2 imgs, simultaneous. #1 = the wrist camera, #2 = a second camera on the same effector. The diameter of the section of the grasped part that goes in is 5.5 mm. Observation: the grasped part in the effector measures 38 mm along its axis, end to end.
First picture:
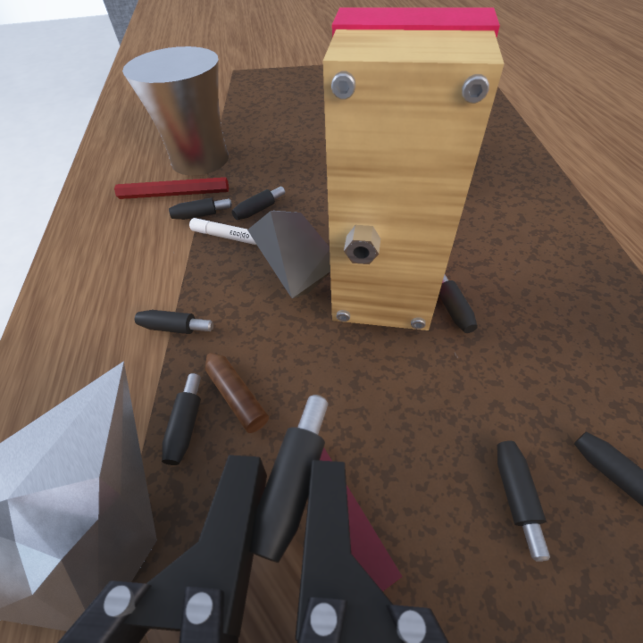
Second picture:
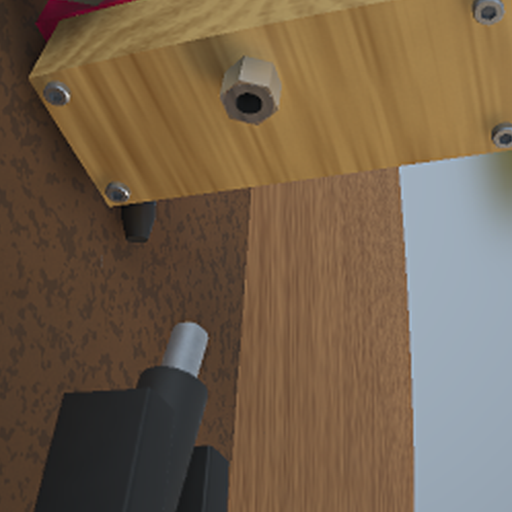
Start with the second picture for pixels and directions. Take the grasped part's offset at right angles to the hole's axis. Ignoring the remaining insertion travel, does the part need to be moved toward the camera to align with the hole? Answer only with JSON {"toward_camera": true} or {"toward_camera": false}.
{"toward_camera": false}
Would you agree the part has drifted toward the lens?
Yes
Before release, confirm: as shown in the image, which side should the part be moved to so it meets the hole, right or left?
Right
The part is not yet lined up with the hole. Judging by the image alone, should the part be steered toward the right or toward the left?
Toward the right
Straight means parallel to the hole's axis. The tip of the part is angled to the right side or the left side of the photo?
It is angled to the right side.
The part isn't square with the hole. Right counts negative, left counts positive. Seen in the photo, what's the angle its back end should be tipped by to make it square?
-4°
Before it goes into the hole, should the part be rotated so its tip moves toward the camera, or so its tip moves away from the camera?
It should be rotated so its tip moves toward the camera.
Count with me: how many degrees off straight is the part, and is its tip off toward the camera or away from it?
7 degrees, away from the camera.
